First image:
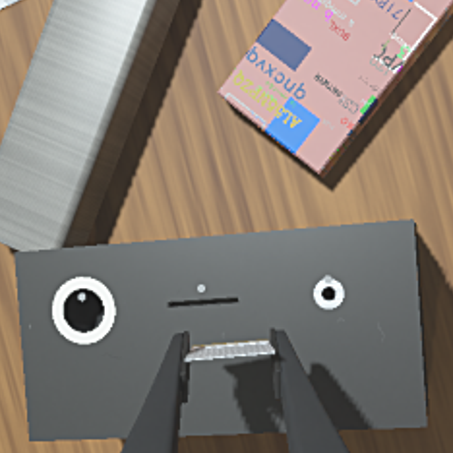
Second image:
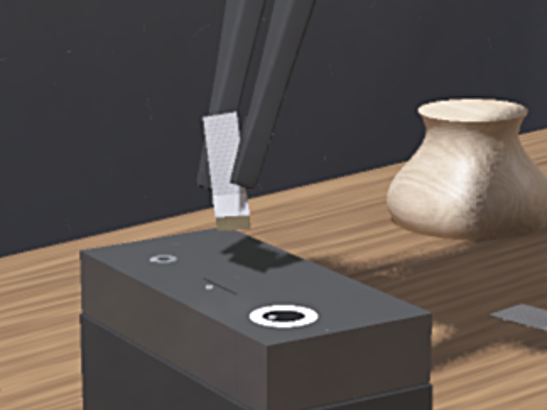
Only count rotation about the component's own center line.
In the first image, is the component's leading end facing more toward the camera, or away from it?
away
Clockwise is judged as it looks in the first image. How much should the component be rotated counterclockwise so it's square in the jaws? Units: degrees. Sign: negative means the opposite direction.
-3.0
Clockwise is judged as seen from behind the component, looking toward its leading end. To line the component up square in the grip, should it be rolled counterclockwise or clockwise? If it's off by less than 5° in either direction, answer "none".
none
